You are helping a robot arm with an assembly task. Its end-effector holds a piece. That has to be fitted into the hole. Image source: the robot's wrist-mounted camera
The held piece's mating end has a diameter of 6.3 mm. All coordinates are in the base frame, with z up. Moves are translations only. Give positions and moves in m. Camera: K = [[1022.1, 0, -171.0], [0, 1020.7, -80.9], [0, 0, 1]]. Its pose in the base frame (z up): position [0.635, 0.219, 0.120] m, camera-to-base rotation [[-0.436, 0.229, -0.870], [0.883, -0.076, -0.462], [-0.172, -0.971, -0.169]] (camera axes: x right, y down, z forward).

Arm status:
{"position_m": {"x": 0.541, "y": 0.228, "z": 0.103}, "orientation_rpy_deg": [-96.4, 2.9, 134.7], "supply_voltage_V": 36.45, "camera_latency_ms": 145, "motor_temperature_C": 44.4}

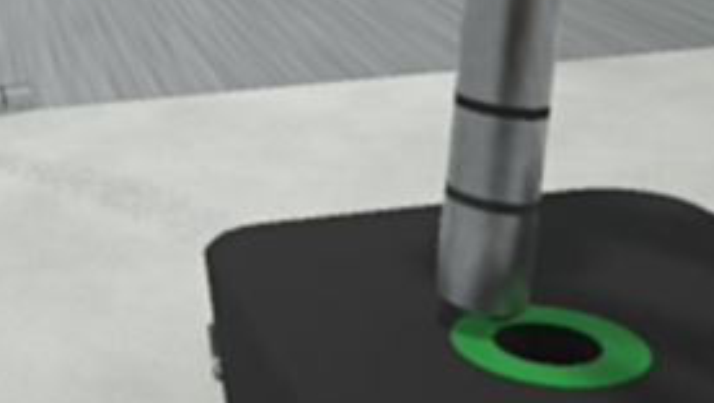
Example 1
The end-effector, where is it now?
{"x": 0.541, "y": 0.228, "z": 0.103}
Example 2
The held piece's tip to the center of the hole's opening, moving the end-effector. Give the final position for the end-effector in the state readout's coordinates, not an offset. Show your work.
Now at {"x": 0.541, "y": 0.228, "z": 0.103}
Move by {"x": 0.002, "y": 0.004, "z": -0.001}
x: 0.541 + 0.002 = 0.543
y: 0.228 + 0.004 = 0.232
z: 0.103 - 0.001 = 0.102
Answer: {"x": 0.543, "y": 0.232, "z": 0.102}
